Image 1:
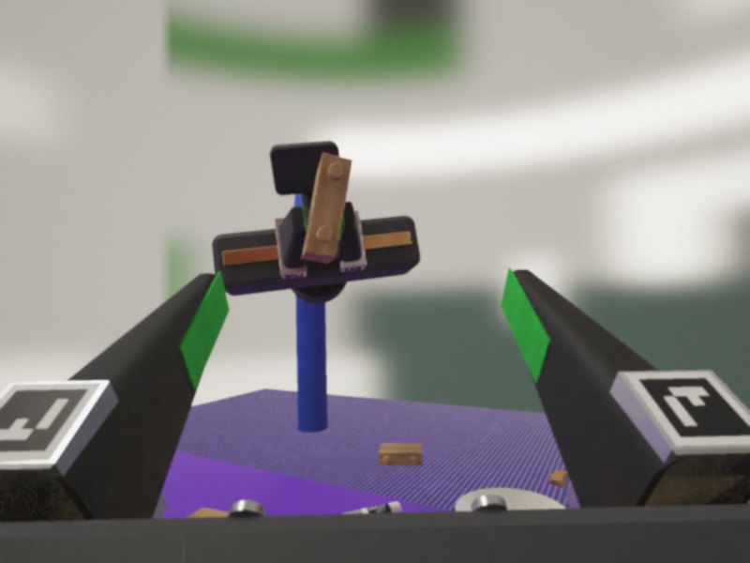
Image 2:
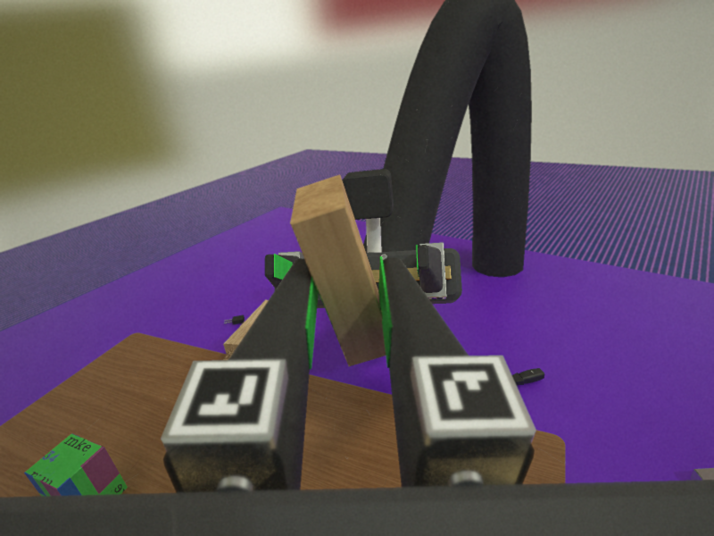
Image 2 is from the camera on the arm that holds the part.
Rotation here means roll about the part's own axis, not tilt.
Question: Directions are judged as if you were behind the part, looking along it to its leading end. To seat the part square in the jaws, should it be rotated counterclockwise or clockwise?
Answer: clockwise
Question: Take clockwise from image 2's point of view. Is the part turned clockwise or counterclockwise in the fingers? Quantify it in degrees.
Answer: counterclockwise, 17°
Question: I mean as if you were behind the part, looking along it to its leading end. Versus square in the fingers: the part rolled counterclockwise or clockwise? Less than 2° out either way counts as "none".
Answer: counterclockwise
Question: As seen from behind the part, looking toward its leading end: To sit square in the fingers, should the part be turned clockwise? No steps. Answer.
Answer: yes
